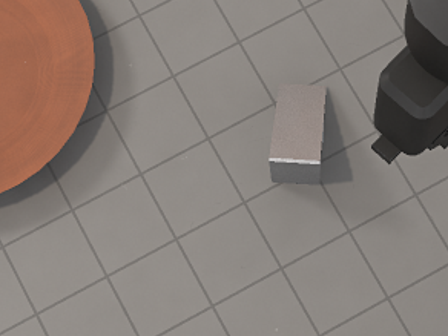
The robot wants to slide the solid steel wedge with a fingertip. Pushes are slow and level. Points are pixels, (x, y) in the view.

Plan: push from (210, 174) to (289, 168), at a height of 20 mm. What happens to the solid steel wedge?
It slides, and turns counterclockwise by about 35° (seen from above).
